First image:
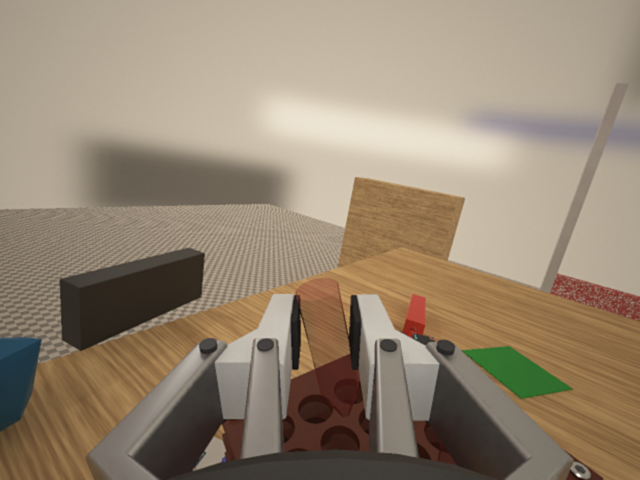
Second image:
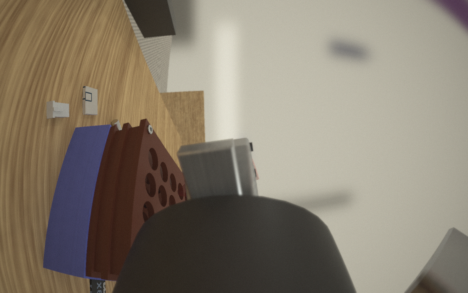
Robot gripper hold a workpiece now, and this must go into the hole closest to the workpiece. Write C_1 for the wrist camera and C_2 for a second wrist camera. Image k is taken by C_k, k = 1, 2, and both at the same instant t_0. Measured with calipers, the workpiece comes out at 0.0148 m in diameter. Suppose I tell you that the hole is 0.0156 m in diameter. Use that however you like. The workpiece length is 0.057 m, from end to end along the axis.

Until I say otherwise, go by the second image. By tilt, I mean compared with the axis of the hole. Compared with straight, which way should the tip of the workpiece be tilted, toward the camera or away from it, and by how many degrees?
Toward the camera, 7°
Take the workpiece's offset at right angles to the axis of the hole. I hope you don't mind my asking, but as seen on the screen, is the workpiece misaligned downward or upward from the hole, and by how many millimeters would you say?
Upward, 0.9 mm
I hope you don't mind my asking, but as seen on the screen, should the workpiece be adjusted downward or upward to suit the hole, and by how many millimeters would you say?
Downward, 0.9 mm
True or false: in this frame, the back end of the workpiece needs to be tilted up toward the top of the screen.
False
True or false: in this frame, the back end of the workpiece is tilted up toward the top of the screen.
True
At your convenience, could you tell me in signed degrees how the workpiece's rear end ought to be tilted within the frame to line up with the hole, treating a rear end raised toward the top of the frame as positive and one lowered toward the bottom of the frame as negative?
-9°
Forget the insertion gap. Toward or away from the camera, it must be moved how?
Toward the camera
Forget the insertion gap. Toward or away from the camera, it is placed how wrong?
Too far away from the camera
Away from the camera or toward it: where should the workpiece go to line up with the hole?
Toward it
